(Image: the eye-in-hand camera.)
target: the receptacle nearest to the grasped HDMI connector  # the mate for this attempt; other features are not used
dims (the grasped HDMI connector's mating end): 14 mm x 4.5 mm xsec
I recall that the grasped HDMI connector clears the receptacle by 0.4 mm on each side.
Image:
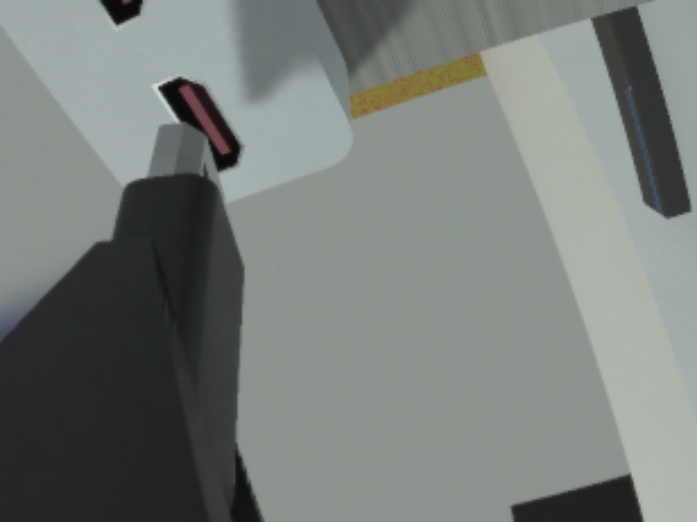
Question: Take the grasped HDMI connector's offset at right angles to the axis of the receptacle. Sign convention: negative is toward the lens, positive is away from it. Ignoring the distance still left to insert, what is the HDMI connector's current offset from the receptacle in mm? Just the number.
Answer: -2
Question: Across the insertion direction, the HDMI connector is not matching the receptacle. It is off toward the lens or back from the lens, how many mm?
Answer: Toward the lens, 2 mm.
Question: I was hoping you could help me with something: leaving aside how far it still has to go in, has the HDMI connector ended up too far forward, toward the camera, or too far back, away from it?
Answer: forward
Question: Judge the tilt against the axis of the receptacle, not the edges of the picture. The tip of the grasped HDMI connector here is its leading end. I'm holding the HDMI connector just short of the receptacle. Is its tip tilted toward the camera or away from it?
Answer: Toward the camera.
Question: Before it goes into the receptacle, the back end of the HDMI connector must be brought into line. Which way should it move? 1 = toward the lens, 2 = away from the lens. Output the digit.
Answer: 1
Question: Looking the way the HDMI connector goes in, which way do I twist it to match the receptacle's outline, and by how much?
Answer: Counterclockwise, 17°
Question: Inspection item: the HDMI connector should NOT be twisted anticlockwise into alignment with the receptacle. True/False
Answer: False
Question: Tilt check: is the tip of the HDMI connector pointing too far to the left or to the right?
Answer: left
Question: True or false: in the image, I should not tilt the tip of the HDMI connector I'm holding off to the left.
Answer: True
